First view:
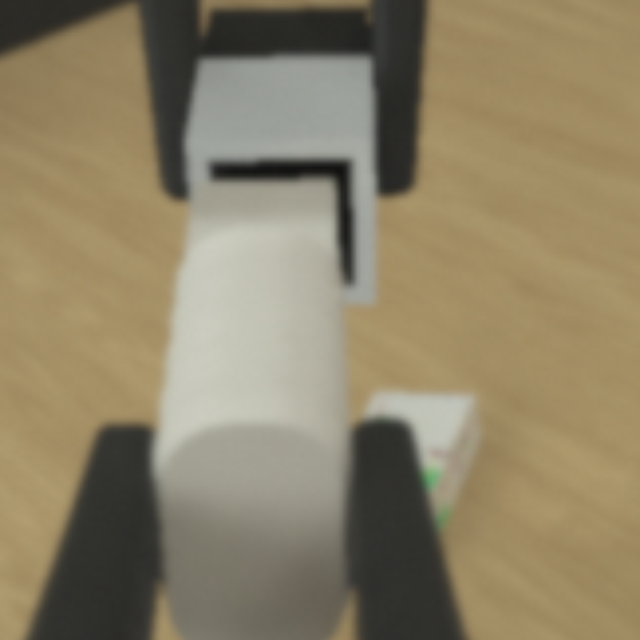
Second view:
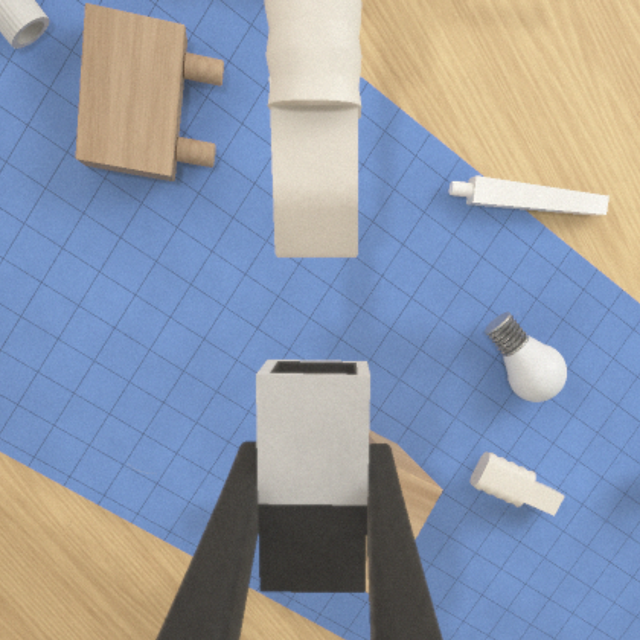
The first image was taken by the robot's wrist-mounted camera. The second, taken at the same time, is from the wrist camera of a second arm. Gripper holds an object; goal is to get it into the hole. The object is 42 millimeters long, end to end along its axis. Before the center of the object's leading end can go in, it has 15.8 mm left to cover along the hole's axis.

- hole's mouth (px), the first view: (283, 224)
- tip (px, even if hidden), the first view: (266, 242)
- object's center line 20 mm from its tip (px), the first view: (261, 365)
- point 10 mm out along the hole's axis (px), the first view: (279, 279)
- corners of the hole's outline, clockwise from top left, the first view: (211, 163), (349, 160), (352, 283), (219, 285)
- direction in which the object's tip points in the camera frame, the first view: [-0.02, -0.51, 0.86]
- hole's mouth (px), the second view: (315, 367)
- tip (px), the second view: (318, 256)
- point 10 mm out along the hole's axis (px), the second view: (315, 297)
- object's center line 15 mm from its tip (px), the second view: (316, 133)
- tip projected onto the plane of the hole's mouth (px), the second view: (318, 374)
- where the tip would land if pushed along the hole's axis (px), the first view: (273, 158)

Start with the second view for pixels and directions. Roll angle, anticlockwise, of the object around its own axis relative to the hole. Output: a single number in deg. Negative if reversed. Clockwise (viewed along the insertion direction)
-1

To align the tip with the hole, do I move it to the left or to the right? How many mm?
left, 0.4 mm

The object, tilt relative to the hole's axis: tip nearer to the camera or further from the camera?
further

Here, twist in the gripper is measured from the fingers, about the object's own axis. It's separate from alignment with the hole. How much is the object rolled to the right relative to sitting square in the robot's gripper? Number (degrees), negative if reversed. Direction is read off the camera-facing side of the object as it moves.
0

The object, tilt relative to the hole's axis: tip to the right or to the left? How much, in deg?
right, 1°

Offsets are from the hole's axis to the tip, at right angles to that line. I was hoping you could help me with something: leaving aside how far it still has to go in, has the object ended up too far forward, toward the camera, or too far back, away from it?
forward

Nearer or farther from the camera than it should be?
nearer
